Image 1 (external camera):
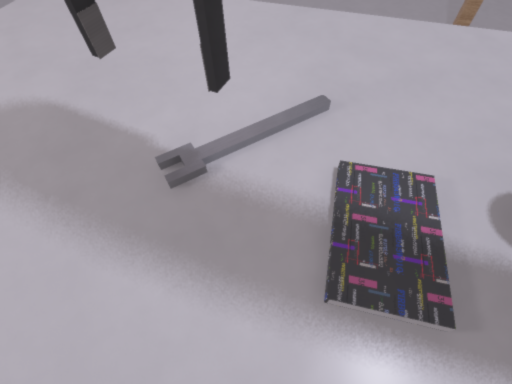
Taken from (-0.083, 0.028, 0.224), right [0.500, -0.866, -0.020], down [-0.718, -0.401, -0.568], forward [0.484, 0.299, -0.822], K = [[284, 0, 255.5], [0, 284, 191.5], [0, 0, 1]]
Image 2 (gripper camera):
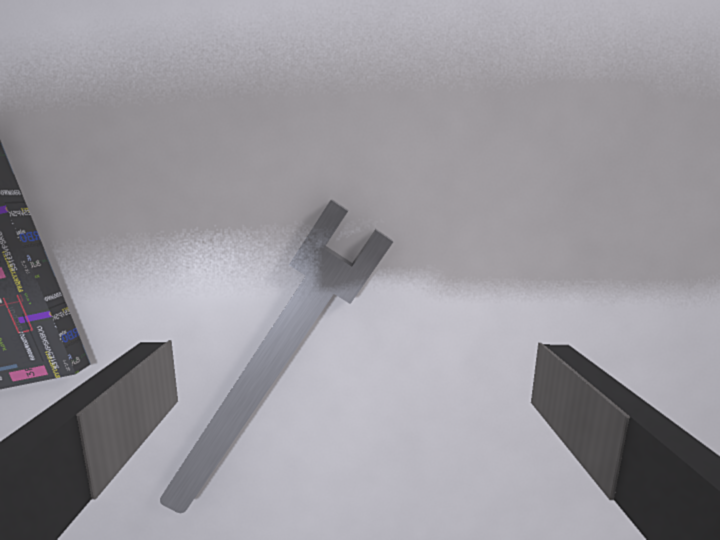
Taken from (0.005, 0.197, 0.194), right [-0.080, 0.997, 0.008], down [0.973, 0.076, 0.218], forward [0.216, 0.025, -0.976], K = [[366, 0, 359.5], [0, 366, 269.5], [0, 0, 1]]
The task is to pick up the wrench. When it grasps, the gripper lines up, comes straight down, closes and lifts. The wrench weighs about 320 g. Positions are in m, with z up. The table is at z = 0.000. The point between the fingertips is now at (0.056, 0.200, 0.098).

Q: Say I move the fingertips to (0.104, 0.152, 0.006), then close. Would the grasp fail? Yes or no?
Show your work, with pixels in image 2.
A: Open fingertips: (169, 364) and (355, 365)
Their height above the table: 0.006 m
Way in: clear.
The fingers overlap it by 0.004 m from their tips.
Width at the pads: 0.031 m
Once gripped, the pads press on it head-on.
Weight: about 320 g
Center of mass: (268, 360), 0.002 m horizontally from the middle of where it's gripped
The pads can hold that.
Answer: No

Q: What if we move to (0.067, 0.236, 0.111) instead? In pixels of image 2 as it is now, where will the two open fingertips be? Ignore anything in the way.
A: (290, 442) and (684, 444)

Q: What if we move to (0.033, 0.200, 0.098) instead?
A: (172, 291) and (549, 294)

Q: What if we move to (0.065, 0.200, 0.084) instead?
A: (196, 375) and (509, 377)

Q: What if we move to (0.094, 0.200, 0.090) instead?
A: (189, 465) and (502, 466)

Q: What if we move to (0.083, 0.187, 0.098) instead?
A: (133, 450) and (474, 451)

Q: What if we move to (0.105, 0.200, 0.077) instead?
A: (206, 463) and (483, 463)
